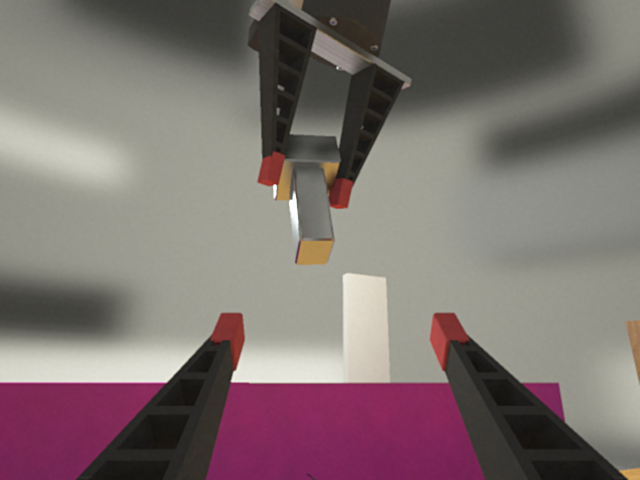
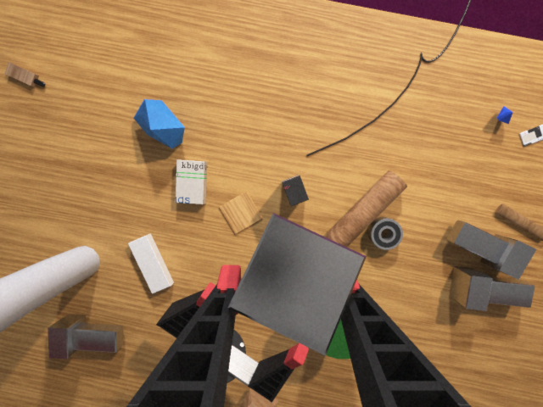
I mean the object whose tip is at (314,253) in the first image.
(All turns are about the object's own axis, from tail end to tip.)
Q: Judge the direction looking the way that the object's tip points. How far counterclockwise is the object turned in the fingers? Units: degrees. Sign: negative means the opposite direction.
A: -25
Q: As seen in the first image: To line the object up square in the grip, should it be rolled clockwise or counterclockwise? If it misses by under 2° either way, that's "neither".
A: clockwise
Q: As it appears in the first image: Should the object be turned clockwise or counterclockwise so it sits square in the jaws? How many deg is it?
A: clockwise, 25°
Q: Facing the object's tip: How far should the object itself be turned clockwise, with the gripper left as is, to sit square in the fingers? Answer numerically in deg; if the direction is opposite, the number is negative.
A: 25
